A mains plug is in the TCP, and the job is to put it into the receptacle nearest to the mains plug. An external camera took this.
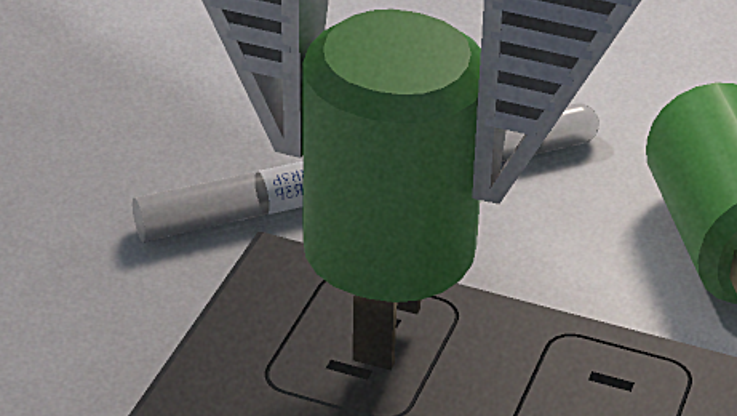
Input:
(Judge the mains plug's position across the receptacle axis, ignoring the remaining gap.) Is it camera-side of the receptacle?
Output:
Yes.
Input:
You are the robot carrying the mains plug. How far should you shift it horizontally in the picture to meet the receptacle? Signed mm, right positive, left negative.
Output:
-3 mm
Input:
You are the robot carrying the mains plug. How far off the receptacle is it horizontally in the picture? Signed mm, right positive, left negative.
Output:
+3 mm
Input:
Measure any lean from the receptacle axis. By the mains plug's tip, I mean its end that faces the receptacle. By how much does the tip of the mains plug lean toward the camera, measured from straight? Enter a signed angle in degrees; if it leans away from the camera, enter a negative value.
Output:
-4°
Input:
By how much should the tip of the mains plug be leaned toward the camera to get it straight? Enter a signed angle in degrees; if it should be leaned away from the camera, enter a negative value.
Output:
4°
